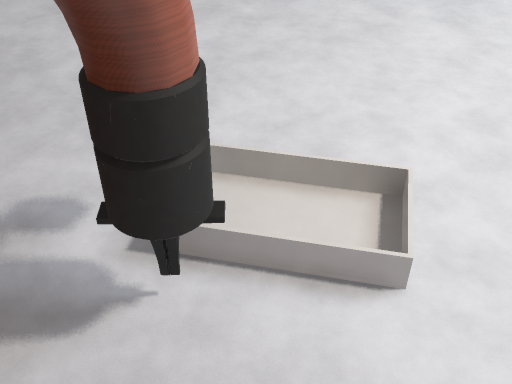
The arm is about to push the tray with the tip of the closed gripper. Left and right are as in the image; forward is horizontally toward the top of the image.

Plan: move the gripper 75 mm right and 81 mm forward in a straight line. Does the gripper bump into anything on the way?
Yes.
